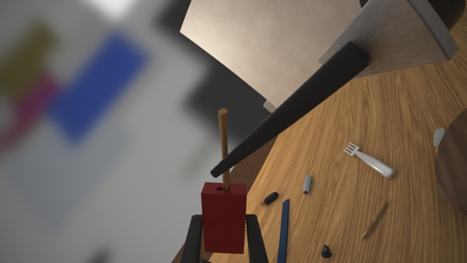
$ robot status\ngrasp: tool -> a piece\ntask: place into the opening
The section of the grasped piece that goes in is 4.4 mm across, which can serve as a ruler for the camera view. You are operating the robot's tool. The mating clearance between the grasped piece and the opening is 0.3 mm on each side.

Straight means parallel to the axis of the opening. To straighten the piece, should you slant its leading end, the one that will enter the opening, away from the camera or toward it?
toward

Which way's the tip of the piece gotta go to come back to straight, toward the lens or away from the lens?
Toward

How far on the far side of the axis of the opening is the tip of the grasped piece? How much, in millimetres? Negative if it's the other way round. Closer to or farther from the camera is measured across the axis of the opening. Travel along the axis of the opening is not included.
-2.7

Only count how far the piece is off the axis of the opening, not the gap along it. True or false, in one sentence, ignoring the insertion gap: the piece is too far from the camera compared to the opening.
False, it is not too far from the camera.

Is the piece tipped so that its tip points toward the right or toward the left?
Its tip points toward the right.

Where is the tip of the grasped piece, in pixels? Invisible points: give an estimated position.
(227, 190)

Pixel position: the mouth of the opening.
(220, 188)

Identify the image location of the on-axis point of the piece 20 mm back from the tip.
(225, 161)

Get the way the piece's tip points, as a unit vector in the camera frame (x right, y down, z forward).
[0.03, 0.92, 0.40]

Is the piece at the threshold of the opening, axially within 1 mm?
yes

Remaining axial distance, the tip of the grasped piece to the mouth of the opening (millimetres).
0.5 mm

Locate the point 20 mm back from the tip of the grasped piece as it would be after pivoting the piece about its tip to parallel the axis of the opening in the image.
(227, 158)

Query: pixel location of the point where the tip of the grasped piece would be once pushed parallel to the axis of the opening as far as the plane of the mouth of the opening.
(227, 191)
